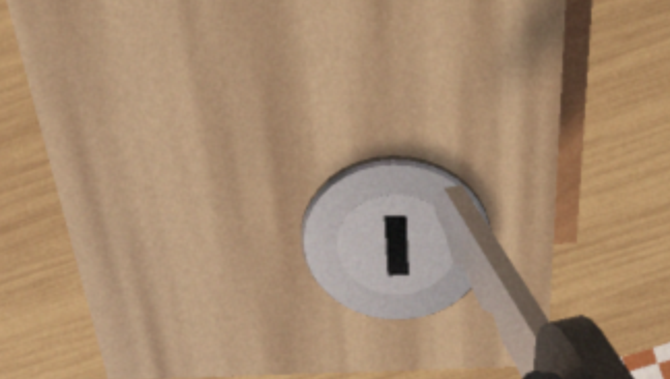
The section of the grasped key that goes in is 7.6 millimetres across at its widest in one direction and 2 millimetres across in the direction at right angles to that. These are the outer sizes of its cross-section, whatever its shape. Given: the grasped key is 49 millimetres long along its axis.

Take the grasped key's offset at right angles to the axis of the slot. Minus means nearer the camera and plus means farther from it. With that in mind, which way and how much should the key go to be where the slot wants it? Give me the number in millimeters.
+9.5 mm
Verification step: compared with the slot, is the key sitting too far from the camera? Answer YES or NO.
NO
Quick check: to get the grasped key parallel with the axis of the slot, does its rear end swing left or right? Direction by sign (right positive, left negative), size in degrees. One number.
-16
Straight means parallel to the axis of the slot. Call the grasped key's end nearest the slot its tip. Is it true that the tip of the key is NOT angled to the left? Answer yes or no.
no
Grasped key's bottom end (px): (444, 203)
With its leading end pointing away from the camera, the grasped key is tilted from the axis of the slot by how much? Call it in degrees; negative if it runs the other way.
0
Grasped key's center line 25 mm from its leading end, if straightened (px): (454, 350)
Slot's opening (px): (396, 246)
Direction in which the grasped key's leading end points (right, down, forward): [-0.36, -0.62, 0.69]
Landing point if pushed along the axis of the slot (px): (442, 172)
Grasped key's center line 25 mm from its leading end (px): (528, 343)
